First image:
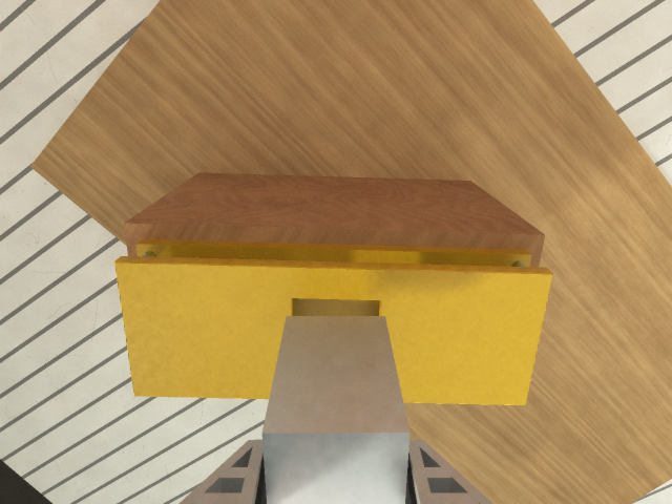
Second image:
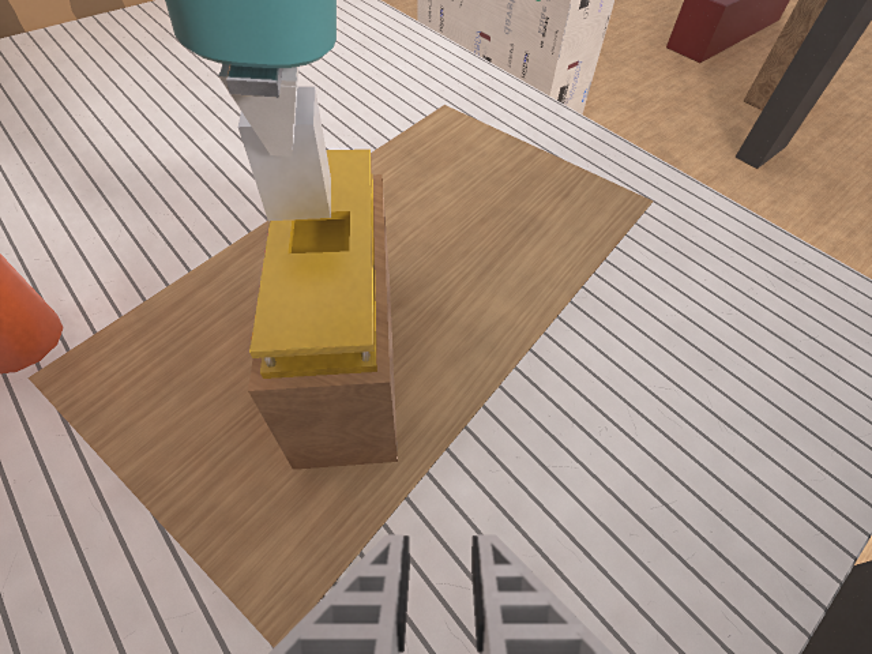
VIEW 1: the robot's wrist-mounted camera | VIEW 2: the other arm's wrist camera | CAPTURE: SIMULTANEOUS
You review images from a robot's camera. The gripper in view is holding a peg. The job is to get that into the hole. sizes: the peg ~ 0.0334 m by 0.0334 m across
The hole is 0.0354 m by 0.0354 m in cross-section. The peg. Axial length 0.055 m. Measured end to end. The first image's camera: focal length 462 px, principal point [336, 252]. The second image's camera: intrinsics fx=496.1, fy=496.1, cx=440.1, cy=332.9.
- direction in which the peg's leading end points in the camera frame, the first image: [0.00, -0.35, 0.94]
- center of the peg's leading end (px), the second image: [300, 199]
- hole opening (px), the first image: [335, 338]
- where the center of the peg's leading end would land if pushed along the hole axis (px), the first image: [335, 323]
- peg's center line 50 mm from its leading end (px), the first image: [336, 471]
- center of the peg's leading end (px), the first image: [335, 358]
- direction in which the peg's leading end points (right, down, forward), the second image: [-0.04, 0.58, 0.81]
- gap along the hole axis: 25 mm
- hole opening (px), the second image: [320, 231]
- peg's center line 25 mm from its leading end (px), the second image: [291, 160]
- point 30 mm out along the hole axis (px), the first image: [335, 384]
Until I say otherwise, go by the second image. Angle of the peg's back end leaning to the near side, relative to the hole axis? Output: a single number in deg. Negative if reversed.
0
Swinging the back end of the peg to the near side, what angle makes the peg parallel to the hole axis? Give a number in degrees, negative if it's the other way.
0
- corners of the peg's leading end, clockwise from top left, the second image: [272, 182], [331, 179], [330, 217], [268, 221]
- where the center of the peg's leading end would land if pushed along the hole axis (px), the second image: [308, 232]
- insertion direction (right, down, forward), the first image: [0.00, -0.35, 0.94]
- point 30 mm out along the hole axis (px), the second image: [311, 191]
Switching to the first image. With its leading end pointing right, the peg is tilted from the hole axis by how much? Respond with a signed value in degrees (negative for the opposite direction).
0
